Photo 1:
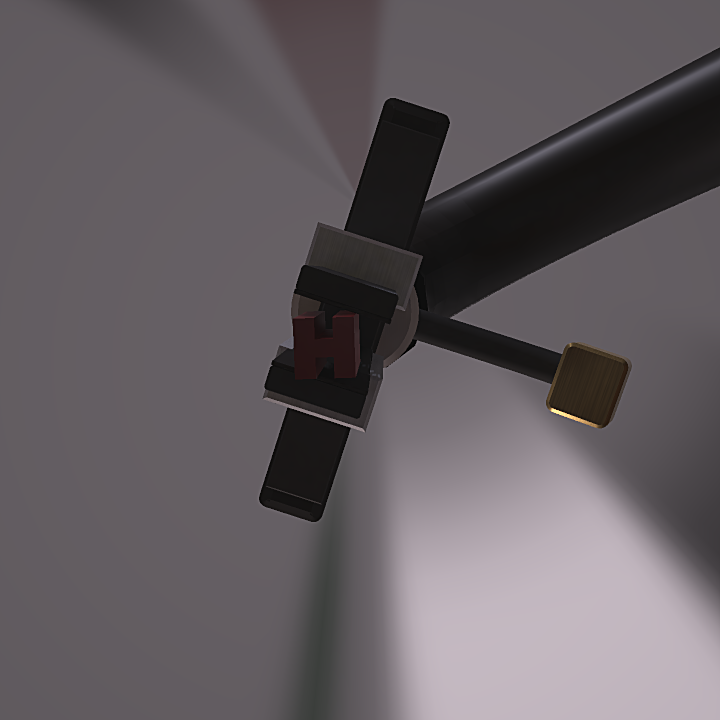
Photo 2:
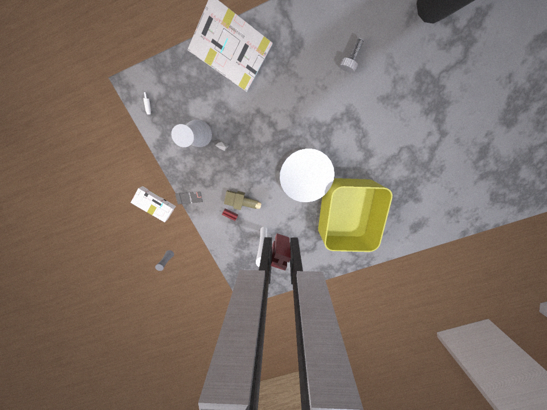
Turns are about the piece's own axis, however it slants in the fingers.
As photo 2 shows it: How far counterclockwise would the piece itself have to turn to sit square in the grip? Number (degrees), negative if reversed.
20

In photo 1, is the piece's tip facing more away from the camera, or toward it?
Toward

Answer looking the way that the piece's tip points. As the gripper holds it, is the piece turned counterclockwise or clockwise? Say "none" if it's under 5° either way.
Clockwise

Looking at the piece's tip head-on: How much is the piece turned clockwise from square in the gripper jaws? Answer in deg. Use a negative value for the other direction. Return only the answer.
-20

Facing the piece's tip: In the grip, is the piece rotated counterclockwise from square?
Yes
